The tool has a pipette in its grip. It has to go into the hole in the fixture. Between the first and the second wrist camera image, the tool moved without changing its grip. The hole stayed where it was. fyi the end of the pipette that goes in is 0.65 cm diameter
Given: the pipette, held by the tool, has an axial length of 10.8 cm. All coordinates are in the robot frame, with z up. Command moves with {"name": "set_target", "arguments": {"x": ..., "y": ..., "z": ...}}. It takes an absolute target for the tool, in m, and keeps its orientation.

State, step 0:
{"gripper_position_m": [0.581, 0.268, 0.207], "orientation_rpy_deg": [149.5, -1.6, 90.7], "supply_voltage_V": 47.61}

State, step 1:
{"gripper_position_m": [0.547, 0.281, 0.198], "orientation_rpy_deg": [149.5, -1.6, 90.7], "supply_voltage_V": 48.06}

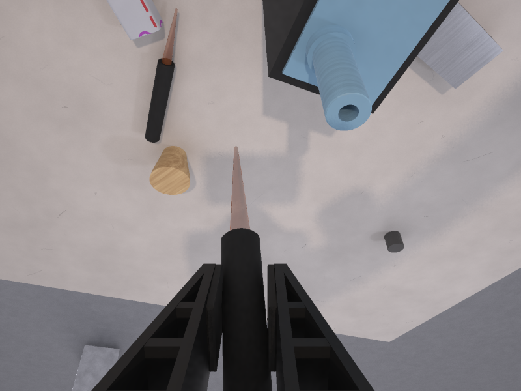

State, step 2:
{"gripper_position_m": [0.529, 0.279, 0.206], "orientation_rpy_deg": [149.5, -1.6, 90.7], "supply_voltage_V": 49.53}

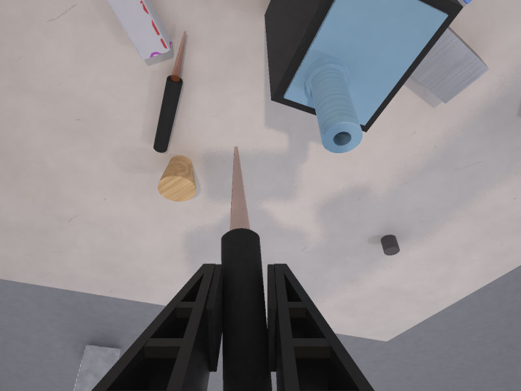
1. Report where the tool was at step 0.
[0.581, 0.268, 0.207]
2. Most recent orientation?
[149.5, -1.6, 90.7]
